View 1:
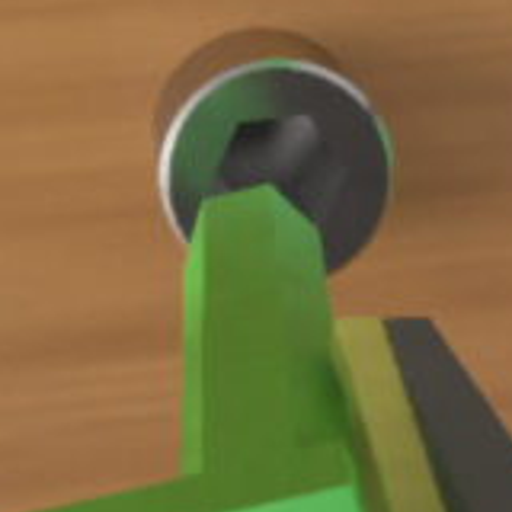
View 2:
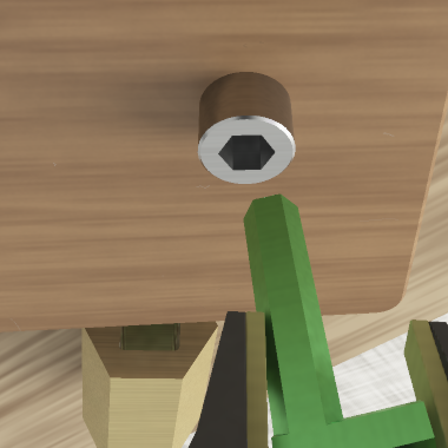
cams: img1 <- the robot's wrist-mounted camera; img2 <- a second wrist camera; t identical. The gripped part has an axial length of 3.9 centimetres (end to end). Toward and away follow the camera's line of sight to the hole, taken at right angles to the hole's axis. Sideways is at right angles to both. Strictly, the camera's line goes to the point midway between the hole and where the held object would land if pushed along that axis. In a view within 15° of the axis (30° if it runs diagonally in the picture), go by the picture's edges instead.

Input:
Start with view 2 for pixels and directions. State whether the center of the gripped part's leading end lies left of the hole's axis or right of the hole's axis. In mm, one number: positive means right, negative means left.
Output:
2.9

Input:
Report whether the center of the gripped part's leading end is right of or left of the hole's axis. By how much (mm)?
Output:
Right, 2.9 mm

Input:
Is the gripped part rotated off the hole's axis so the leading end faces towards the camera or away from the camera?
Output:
Away

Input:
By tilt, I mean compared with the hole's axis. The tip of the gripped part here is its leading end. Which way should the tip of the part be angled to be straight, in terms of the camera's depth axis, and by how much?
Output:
Toward the camera, 2°

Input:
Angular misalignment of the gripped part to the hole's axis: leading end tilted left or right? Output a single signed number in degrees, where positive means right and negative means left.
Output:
-5

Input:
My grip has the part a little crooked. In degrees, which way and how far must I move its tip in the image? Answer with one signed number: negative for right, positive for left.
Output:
-5°

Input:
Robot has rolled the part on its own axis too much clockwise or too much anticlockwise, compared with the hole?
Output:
anticlockwise

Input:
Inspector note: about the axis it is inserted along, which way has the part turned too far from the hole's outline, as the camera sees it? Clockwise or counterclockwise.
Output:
counterclockwise
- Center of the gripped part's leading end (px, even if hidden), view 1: (251, 245)
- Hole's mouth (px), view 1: (278, 177)
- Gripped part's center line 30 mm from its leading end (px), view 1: (268, 503)
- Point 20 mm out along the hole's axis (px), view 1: (324, 284)
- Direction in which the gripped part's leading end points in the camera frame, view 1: [0.05, -0.10, 0.99]
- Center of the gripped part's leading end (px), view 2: (270, 210)
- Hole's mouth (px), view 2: (246, 152)
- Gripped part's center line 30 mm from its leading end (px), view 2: (307, 417)
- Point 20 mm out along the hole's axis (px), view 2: (250, 264)
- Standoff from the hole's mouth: 11.5 mm
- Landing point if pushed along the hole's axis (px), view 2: (266, 150)
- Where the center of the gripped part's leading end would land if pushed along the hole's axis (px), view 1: (231, 187)

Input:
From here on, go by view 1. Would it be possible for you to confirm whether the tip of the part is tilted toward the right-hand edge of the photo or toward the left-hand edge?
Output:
It is tilted toward the right-hand edge.

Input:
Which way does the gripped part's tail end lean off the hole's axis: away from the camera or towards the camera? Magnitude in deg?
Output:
Away, 1°

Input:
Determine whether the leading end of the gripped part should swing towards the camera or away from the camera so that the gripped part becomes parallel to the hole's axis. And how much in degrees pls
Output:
Away, 1°
